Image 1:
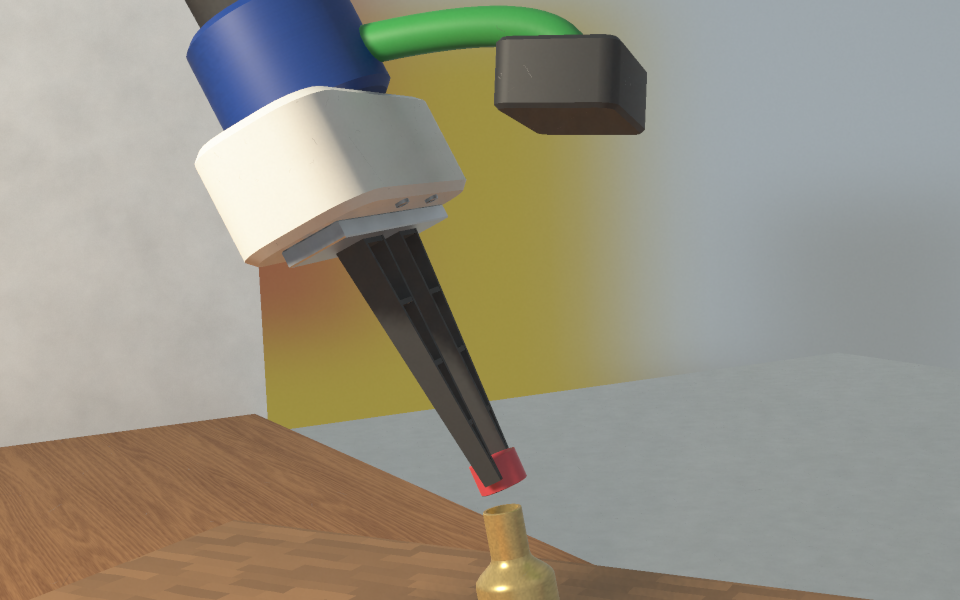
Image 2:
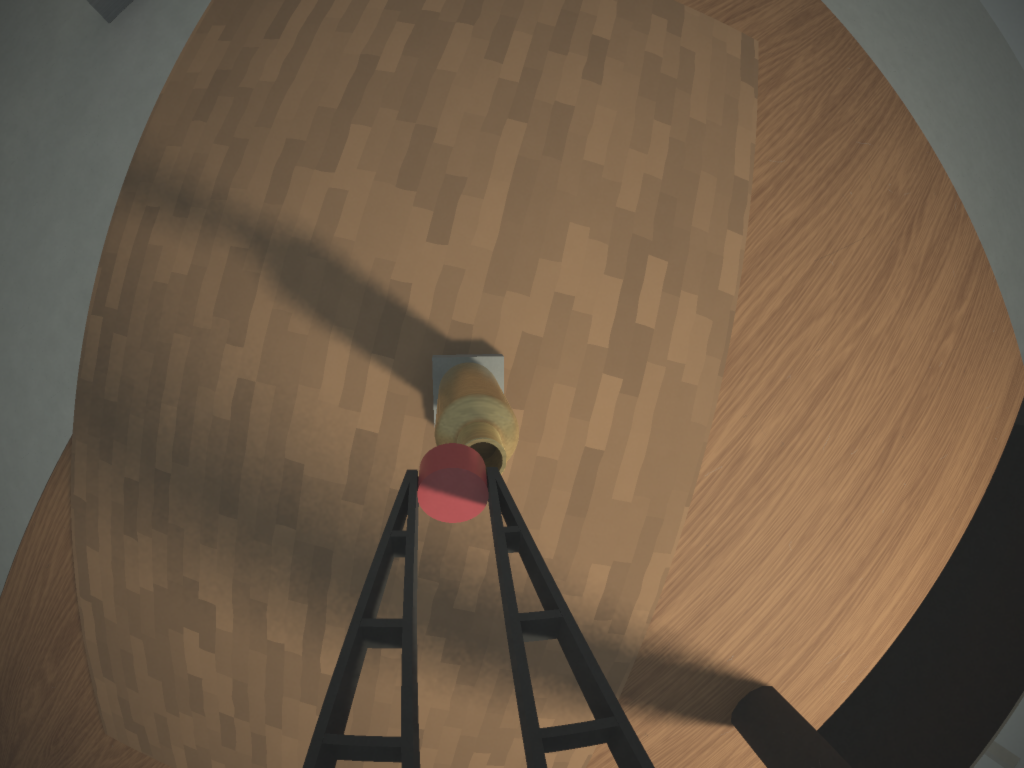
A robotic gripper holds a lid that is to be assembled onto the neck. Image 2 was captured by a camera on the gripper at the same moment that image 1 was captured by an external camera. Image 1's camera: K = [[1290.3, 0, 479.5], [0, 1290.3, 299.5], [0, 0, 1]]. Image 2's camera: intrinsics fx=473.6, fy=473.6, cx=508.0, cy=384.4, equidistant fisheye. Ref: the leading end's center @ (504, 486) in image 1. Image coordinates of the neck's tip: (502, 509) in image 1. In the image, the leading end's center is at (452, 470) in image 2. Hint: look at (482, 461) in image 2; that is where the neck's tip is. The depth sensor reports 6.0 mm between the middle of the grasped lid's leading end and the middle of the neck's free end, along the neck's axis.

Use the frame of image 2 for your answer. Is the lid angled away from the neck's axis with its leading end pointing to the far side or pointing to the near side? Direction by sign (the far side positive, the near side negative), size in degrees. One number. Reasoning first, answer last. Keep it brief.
Leading end at (452, 470)
10 mm back along its center line: (452, 493)
If it were straight, that would be at (453, 485)
The difference has a component of 9.1 px to the far side
At about 3.69 px/mm, that's 9.1 / 3.69 = 2.5 mm
Its back end leans asin(2.5 / 10) = 14° that way, so its leading end points to the near side
=> -14
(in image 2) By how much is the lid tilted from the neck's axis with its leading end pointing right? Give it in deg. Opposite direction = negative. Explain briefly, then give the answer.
Leading end at (452, 470)
10 mm back along its center line: (452, 493)
If it were straight, that would be at (453, 485)
The difference has a component of 1.3 px left
At about 4.04 px/mm, that's 1.3 / 4.04 = 0.3 mm
Its back end leans asin(0.3 / 10) = 2° that way, so its leading end points right
=> 2
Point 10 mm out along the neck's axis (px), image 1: (496, 481)
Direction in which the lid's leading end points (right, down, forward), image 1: [0.41, 0.91, -0.02]
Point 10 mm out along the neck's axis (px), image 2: (485, 474)
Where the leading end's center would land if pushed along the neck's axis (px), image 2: (452, 462)
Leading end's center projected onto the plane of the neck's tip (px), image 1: (507, 502)
